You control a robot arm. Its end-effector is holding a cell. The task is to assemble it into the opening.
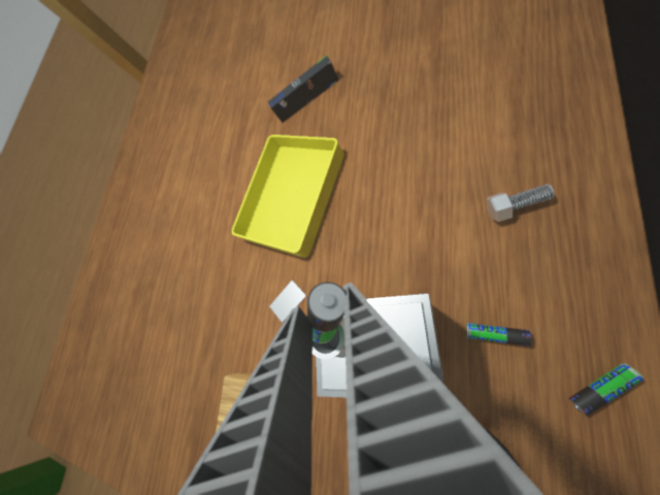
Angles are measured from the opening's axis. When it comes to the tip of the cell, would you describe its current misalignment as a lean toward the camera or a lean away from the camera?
Away

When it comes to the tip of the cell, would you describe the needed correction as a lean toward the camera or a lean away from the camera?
Toward

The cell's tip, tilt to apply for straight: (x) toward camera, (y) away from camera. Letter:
x

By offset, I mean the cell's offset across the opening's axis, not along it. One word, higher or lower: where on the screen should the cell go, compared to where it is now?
lower

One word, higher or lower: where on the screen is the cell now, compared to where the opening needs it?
higher

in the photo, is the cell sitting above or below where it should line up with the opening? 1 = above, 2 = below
1

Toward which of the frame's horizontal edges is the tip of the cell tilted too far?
Toward the bottom edge

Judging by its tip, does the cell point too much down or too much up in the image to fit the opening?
down

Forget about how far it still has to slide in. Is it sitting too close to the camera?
Yes

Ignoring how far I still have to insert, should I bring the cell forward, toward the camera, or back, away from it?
I should bring it back.
